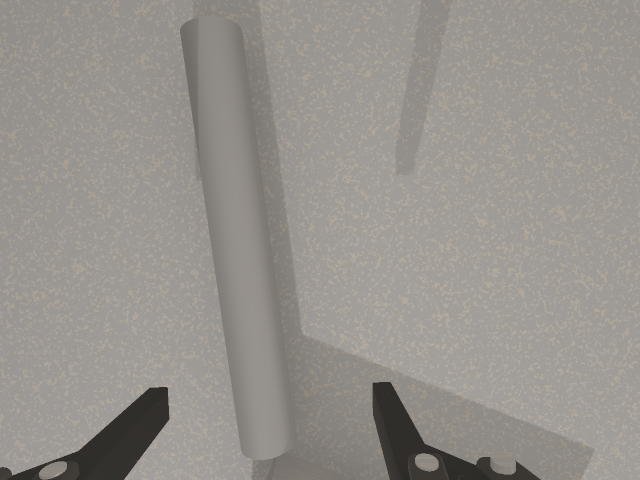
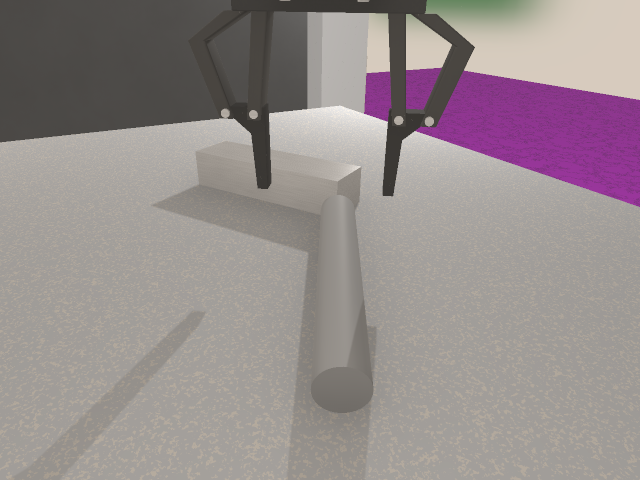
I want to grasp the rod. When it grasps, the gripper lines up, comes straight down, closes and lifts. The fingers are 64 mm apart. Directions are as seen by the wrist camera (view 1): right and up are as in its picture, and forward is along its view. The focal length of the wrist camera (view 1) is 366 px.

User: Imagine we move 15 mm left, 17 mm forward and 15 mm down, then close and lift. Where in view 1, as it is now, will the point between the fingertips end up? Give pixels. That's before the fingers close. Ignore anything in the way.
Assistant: (233, 422)

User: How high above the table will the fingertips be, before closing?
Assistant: 21 mm

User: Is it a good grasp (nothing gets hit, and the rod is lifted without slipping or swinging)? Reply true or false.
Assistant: false

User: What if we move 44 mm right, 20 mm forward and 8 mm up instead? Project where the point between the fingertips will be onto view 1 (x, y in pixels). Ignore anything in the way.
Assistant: (396, 354)

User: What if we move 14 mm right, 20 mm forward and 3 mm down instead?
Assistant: (316, 386)

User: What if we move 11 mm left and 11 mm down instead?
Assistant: (236, 436)
